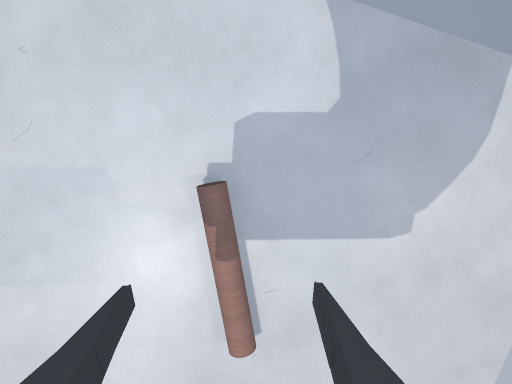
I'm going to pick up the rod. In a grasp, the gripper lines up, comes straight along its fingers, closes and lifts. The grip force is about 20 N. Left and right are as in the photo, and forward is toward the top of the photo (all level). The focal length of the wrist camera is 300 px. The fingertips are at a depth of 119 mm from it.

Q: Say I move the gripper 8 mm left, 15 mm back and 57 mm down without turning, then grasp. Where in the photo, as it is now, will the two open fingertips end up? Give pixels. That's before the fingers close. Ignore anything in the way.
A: (157, 270) and (277, 268)

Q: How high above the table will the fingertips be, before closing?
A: 8 mm

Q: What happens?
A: It's held firmly, and lifts cleanly.
